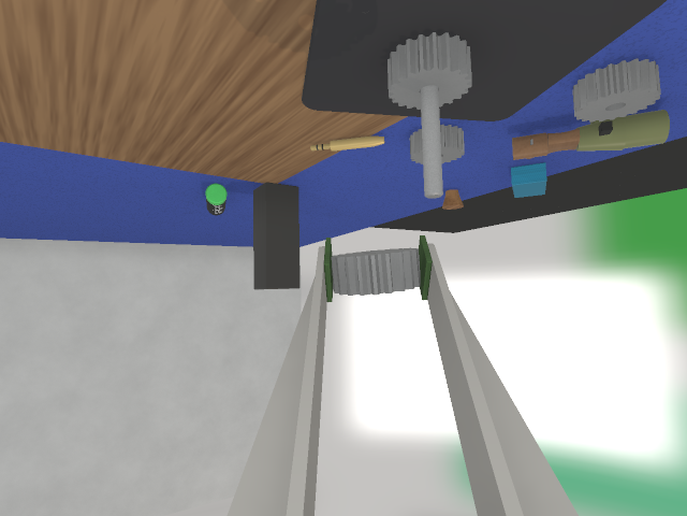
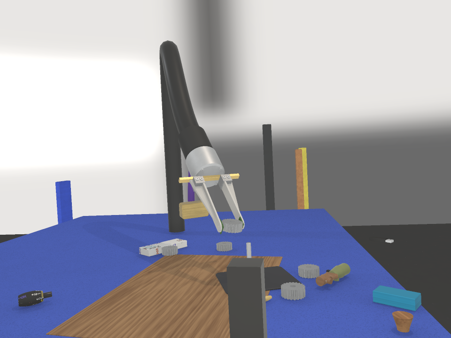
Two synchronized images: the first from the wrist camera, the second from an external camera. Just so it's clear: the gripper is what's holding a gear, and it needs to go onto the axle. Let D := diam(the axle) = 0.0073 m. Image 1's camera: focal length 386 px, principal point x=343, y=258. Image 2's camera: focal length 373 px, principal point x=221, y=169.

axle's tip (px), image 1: x=433, y=196
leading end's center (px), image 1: x=373, y=252
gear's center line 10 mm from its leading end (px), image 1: x=376, y=278
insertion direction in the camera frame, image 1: [-0.02, -1.00, 0.08]
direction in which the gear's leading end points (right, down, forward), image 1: [-0.10, -0.99, -0.06]
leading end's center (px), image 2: x=231, y=229
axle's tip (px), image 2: x=248, y=242
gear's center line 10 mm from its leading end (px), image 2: x=232, y=223
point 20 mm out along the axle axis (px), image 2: x=247, y=230
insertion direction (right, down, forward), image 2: [0.05, 1.00, 0.03]
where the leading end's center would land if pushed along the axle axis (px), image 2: x=232, y=244
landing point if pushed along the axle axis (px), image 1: x=371, y=194
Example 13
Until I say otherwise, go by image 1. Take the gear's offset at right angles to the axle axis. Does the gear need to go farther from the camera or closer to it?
Farther from the camera, by 10.4 mm.
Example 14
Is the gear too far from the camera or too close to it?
Too close to the camera, by 10.4 mm.
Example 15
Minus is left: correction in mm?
23.9 mm
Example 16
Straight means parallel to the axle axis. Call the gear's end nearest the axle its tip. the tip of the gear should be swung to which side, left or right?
right
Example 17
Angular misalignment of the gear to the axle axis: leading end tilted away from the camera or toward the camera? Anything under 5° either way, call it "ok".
toward
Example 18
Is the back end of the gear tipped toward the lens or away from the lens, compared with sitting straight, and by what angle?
Away from the lens, 8.8°
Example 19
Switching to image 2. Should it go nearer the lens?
No
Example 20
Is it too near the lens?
Yes
